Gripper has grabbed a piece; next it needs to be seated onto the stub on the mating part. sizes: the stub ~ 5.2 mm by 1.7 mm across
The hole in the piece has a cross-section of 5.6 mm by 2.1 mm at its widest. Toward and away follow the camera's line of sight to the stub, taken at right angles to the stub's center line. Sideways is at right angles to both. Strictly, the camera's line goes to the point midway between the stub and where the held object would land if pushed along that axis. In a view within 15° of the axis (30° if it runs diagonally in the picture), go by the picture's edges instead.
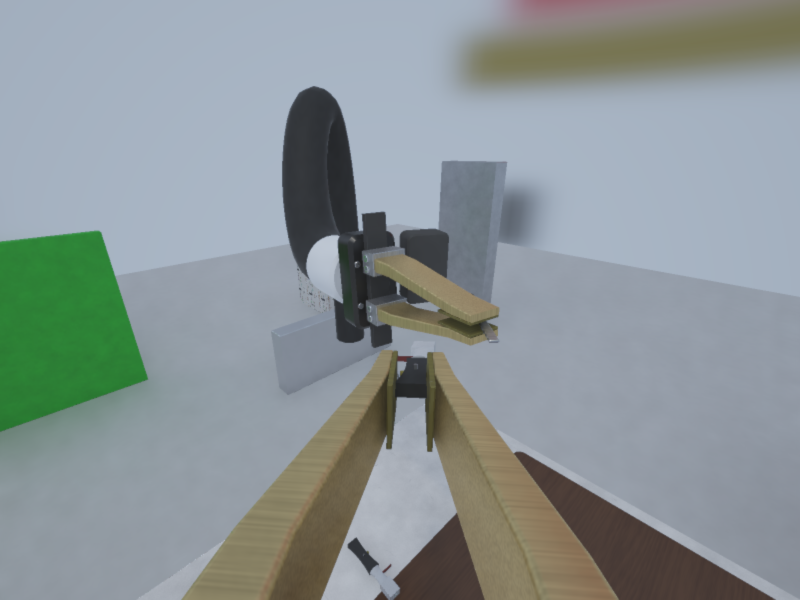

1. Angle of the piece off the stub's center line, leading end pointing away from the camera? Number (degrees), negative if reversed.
15

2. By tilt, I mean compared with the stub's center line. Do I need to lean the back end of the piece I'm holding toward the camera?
No.

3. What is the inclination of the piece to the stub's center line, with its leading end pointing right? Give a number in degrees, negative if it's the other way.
4

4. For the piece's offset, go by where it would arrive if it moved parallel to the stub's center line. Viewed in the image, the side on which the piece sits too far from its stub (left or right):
Left

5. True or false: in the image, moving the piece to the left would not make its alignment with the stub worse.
False
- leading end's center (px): [424, 348]
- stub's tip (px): [494, 341]
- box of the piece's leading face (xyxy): [413, 341, 435, 355]
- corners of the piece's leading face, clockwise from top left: [413, 341], [435, 341], [435, 355], [414, 355]
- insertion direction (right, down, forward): [0.02, -0.34, 0.94]
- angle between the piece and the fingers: 9 degrees
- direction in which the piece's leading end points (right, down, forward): [0.17, -0.13, 0.98]
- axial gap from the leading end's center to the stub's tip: 3.8 mm
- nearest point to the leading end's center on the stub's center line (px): [496, 345]
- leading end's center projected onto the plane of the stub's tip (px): [424, 344]
